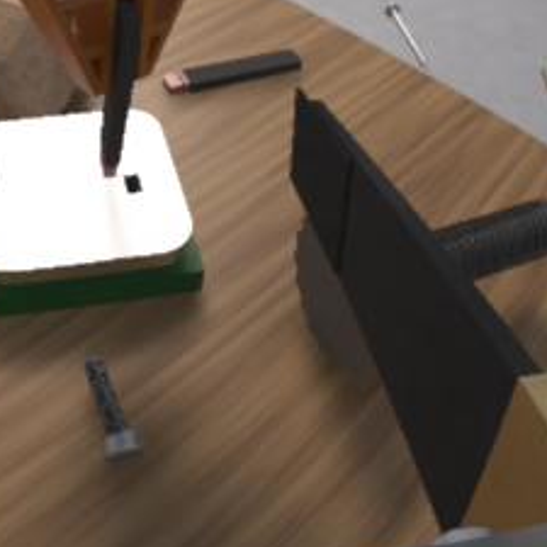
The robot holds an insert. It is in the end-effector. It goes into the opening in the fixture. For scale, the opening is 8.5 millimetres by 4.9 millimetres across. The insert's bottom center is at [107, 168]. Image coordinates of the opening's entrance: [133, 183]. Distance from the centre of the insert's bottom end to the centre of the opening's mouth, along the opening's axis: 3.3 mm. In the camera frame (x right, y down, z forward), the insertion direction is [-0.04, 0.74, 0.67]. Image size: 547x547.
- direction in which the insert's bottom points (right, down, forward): [-0.13, 0.63, 0.77]

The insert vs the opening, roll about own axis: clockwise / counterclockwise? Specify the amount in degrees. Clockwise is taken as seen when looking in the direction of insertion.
Unclear from this view: probably between 6° clockwise and 26° counterclockwise. A closer look or another angle would help.

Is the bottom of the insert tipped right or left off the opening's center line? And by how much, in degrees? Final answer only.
left, 5°

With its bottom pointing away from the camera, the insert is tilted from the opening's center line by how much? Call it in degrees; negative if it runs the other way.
9

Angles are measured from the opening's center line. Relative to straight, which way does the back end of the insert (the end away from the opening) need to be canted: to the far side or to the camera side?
Far side

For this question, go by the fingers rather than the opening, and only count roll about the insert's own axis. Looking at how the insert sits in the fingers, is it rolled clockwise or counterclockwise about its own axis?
clockwise
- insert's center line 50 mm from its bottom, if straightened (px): [108, 36]
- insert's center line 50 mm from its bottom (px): [123, 54]

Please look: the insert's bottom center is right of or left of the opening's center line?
left

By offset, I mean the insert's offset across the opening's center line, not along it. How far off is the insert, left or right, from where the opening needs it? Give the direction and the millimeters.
8.3 mm left
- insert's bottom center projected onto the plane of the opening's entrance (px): [107, 176]

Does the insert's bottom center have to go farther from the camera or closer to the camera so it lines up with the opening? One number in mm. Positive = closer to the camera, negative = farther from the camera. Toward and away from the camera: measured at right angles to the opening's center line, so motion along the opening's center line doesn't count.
3.2

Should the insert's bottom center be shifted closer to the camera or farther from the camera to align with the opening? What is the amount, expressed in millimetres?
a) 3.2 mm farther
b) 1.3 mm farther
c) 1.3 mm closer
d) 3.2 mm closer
d

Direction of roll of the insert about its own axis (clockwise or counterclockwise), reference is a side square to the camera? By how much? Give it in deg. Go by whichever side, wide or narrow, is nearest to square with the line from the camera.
Hard to tell from this view: probably between 8° clockwise and 24° counterclockwise. I'd look again from closer, or from another side.
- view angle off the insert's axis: 38°
